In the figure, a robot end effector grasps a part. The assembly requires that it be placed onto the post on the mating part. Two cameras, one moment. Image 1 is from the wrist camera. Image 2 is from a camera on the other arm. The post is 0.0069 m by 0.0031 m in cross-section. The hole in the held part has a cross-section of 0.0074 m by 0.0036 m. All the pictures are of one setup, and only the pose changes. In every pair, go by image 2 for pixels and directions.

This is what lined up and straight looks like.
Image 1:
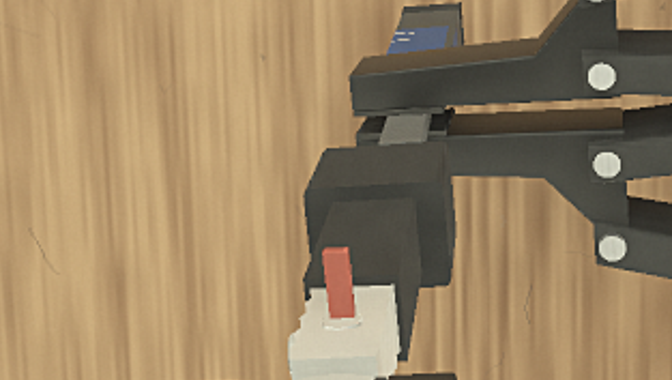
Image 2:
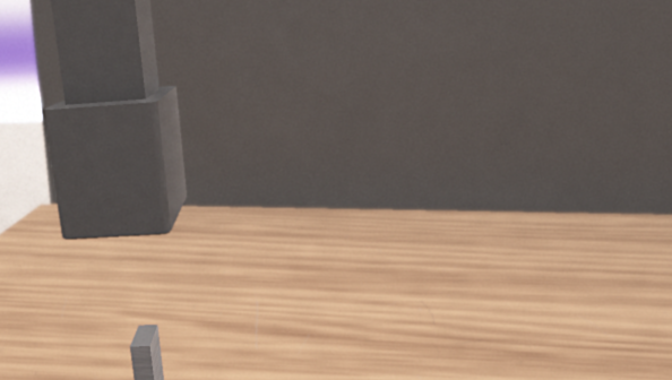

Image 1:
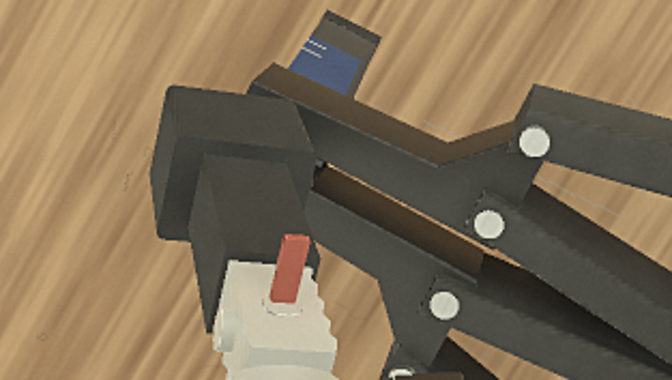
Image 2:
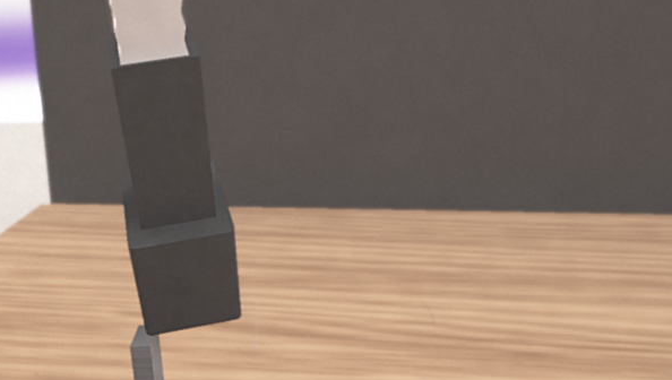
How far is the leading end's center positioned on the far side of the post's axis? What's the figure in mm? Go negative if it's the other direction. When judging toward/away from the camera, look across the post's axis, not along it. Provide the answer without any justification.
7
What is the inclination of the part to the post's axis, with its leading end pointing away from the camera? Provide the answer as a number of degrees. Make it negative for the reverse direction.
20
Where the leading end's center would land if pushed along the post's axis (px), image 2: (188, 309)

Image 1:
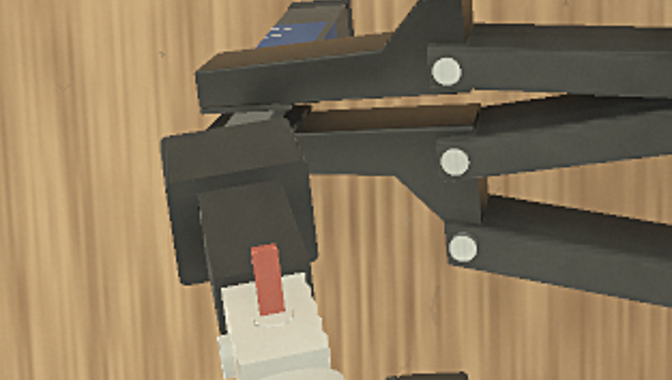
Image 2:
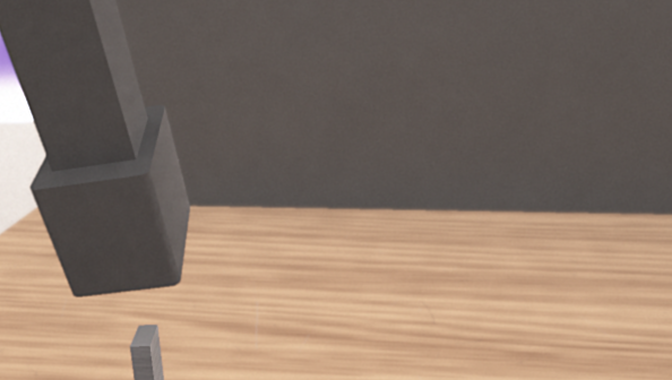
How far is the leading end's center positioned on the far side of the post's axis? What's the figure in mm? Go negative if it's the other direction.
-3
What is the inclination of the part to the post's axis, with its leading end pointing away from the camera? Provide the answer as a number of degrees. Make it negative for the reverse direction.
16
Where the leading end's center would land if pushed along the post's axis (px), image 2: (147, 342)

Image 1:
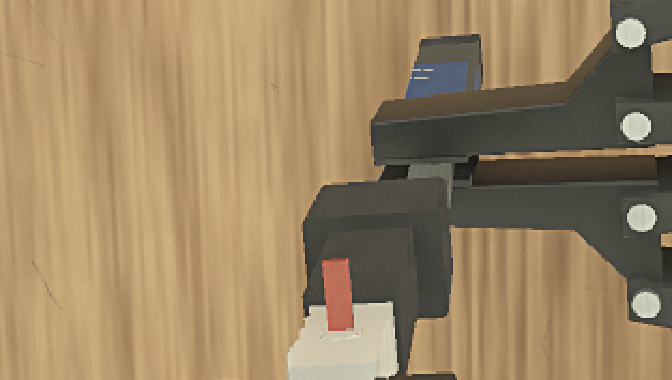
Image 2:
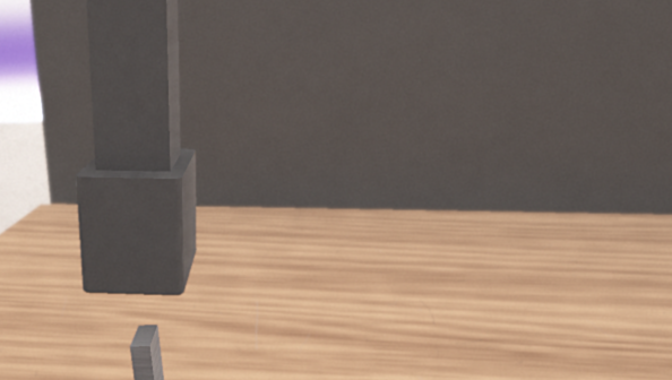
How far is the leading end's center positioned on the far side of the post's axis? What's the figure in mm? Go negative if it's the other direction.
5
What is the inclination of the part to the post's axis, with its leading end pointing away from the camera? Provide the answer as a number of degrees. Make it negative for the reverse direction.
2
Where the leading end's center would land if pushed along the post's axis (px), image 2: (149, 319)

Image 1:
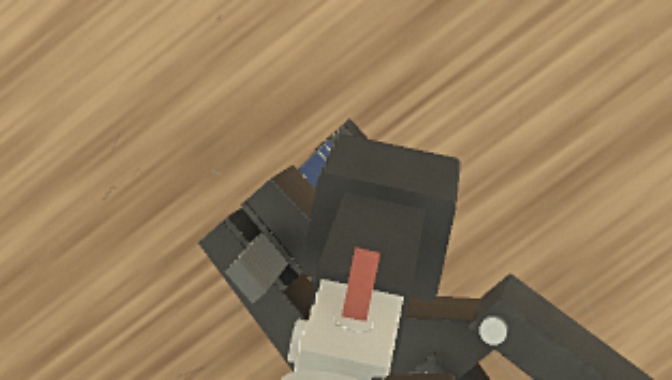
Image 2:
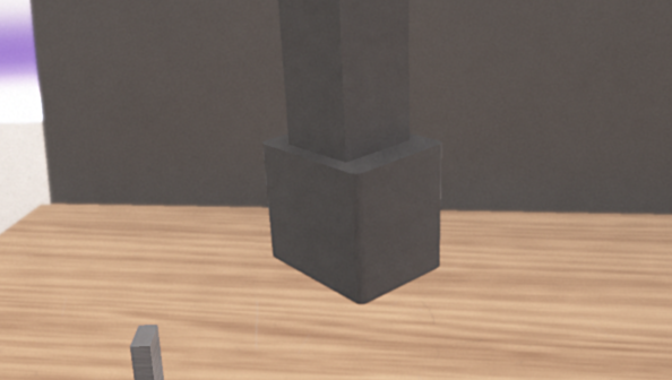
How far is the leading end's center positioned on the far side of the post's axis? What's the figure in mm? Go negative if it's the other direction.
-5
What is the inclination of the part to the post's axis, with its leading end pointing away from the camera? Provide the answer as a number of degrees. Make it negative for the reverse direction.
7
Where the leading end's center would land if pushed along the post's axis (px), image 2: (355, 337)
